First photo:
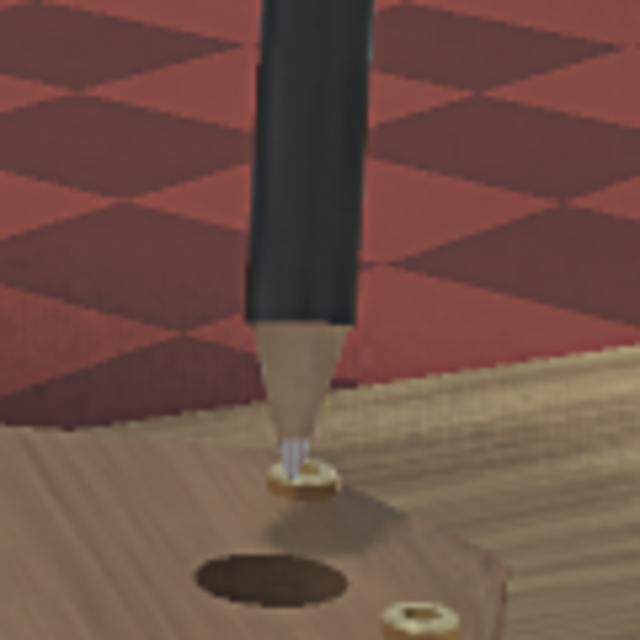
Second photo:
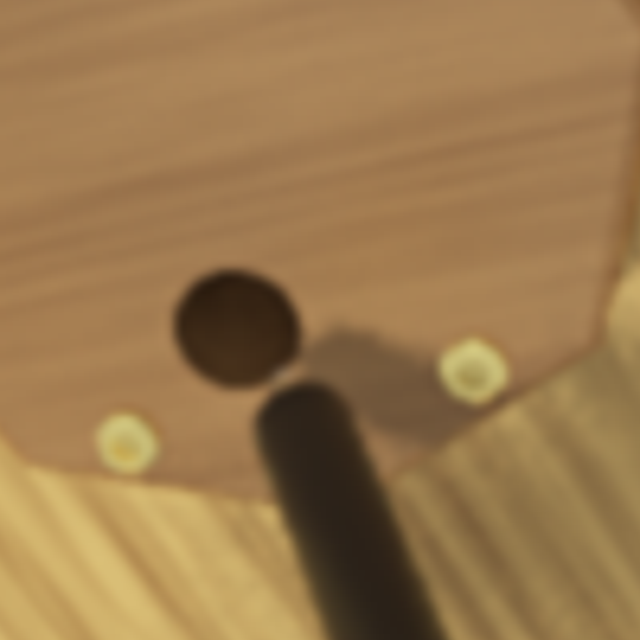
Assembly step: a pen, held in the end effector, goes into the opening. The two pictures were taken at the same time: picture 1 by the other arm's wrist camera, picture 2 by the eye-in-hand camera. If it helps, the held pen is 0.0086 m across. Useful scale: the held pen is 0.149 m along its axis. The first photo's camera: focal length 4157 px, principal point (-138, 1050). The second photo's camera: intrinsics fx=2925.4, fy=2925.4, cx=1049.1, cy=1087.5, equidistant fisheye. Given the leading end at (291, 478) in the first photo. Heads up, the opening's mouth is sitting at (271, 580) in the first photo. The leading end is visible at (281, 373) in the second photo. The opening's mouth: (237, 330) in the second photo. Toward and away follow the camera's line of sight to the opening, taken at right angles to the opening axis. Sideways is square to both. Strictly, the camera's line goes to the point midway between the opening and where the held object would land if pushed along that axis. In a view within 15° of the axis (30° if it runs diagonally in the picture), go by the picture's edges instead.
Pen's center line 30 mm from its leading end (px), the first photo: (313, 78)
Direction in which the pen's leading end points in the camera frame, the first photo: [-0.04, 0.99, 0.12]
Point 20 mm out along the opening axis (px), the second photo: (186, 426)
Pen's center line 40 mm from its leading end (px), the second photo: (364, 583)
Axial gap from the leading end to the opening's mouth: 6 mm
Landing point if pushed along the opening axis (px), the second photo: (296, 344)
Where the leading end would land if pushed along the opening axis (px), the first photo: (286, 557)
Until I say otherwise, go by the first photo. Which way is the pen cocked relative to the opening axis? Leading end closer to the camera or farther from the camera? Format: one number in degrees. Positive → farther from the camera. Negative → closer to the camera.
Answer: -20.0
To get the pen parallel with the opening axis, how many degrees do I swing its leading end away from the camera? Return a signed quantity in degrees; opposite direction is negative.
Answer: 20.0
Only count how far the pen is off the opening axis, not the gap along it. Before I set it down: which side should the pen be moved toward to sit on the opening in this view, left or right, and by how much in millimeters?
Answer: Left, 1 millimeter
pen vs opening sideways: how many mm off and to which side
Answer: 1 mm, right
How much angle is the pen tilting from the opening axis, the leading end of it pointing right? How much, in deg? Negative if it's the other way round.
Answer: 0.8
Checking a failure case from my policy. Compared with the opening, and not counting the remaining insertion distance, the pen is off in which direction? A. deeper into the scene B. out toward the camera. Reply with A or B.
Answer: A
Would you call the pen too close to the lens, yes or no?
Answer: No
